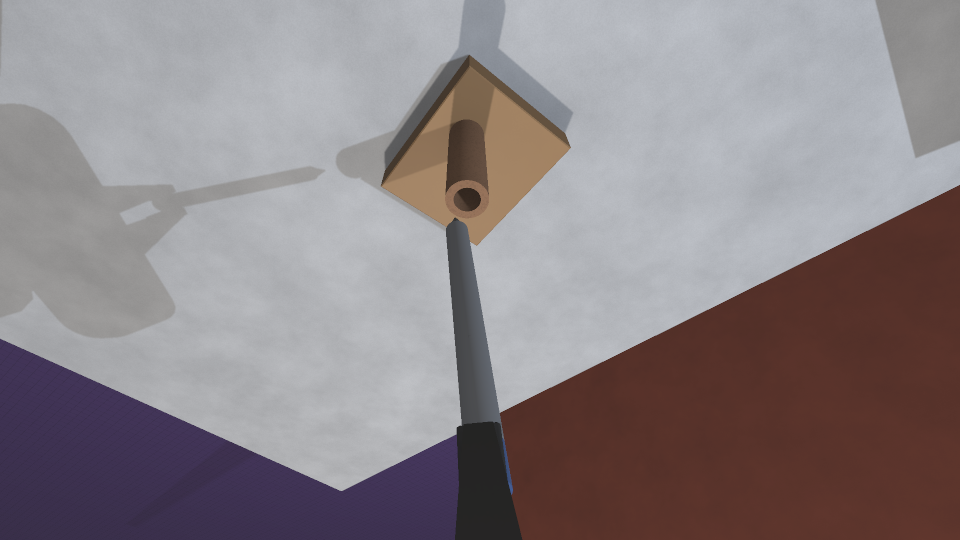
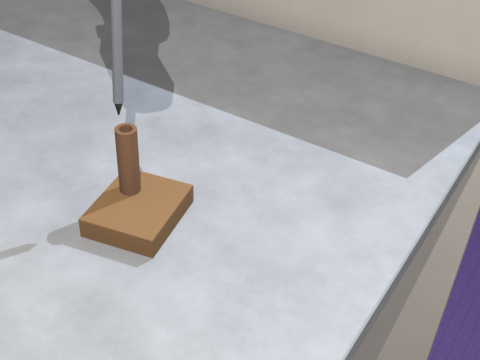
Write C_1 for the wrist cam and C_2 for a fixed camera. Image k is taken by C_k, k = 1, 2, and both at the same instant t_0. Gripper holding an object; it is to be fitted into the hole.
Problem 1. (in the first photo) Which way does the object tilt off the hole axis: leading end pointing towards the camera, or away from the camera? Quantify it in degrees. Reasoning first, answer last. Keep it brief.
If it were straight, the object would be seen about 33° from end-on
It's seen about 25° from end-on
Its rear end leans 33 - 25 = 8° towards the camera, so its leading end points away from the camera
Final answer: away, 8 degrees
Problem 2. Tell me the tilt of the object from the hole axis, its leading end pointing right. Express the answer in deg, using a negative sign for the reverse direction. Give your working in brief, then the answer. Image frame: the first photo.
Leading end at (455, 218)
50 mm back along its center line: (462, 276)
If it were straight, that would be at (453, 292)
The difference has a component of 9.3 px right
At about 2.74 px/mm, that's 9.3 / 2.74 = 3.4 mm
Its rear end leans asin(3.4 / 50) = 4° that way, so its leading end points left
Final answer: -4
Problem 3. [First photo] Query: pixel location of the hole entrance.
(467, 199)
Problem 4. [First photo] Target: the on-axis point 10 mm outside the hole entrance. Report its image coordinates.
(467, 211)
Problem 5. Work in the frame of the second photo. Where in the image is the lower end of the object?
(118, 114)
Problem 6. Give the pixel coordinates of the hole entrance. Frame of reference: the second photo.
(125, 128)
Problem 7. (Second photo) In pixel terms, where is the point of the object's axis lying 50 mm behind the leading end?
(117, 62)
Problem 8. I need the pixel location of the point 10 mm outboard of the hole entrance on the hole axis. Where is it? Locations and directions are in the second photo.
(124, 119)
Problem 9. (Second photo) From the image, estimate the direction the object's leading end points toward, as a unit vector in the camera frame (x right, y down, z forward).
[-0.07, 0.88, 0.46]
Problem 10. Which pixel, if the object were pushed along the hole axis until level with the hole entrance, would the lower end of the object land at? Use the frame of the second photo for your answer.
(119, 129)
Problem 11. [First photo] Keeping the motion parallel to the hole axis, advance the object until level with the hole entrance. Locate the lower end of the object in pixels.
(455, 199)
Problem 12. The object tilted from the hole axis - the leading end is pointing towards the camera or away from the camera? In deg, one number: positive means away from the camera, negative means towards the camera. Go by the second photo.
-9
